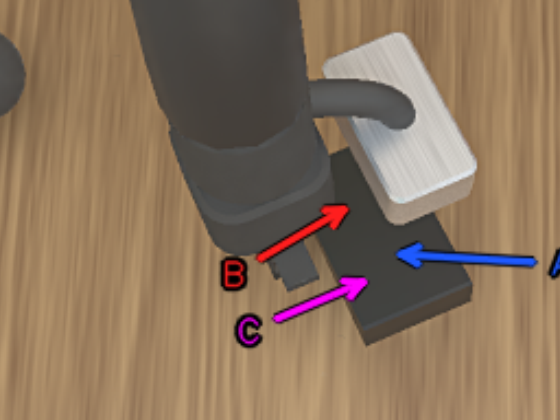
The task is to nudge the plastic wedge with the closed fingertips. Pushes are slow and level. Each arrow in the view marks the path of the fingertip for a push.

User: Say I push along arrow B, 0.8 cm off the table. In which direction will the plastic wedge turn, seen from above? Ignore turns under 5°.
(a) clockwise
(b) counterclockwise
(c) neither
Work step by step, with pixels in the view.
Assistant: The push goes from [260, 258] to [344, 209].
In the view, it goes mostly right.
The center of mass is at [388, 253].
The push's line passes above the center of mass.
Pushing right, above the center of mass, turns it clockwise.
Answer: a
